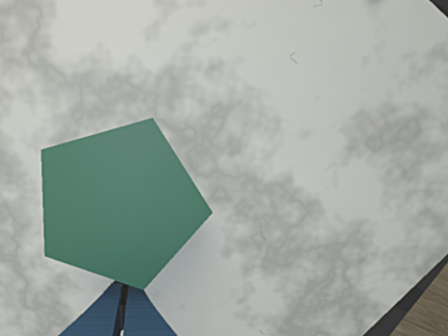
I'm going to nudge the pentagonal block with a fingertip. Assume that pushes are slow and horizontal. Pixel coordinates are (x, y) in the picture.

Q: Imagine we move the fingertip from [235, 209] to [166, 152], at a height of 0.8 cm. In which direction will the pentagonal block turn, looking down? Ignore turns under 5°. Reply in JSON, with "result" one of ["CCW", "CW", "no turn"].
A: {"result": "CCW"}
